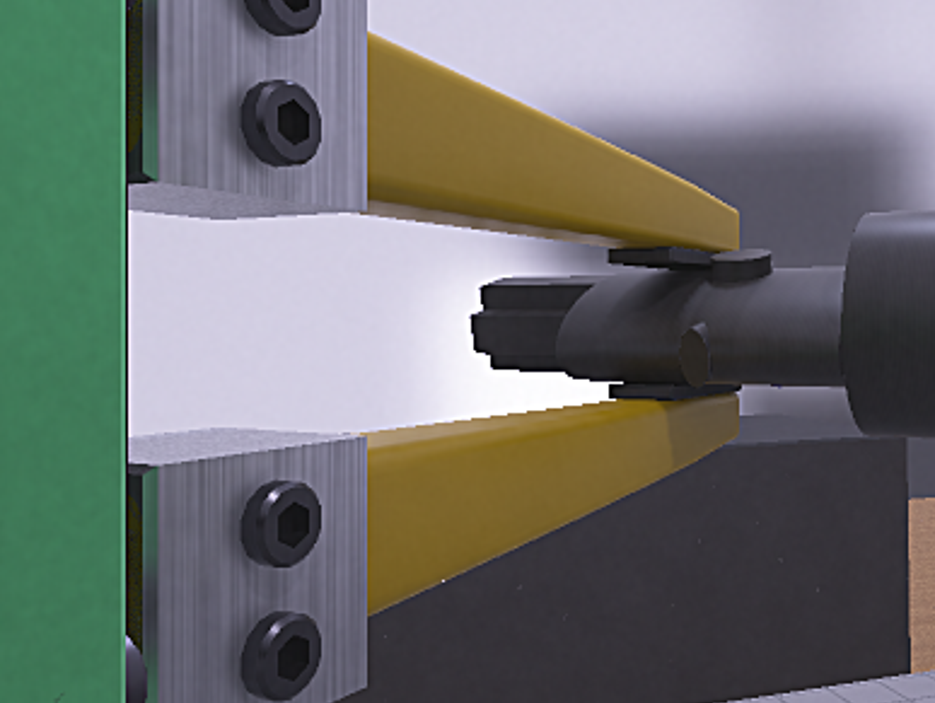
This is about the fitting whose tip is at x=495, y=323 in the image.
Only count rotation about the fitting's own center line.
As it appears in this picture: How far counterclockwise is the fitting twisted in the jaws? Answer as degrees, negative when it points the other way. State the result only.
14
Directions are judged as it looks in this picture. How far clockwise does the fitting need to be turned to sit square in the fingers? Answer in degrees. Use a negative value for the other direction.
14
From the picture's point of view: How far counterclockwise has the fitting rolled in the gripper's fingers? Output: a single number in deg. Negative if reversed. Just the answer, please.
14
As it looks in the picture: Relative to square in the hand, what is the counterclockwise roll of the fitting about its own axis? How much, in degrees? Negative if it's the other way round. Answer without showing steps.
14
